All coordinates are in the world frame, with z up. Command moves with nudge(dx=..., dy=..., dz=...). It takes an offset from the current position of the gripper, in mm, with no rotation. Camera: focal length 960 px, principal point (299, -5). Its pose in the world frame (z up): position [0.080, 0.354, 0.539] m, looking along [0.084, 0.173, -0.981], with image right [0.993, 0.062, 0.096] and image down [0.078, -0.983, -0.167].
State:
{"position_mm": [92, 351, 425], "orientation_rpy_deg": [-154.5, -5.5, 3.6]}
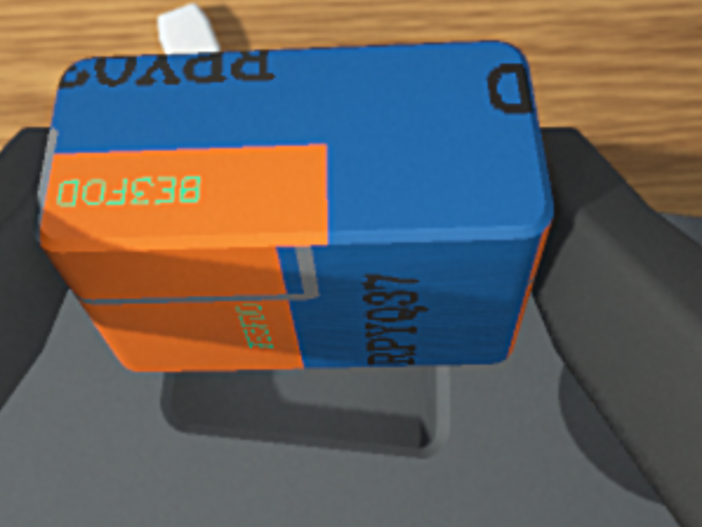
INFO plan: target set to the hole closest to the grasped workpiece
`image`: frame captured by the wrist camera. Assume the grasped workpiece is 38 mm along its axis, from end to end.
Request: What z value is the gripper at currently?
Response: 425 mm
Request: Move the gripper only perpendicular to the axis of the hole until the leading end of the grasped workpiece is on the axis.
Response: nudge(dx=9, dy=3, dz=-1)
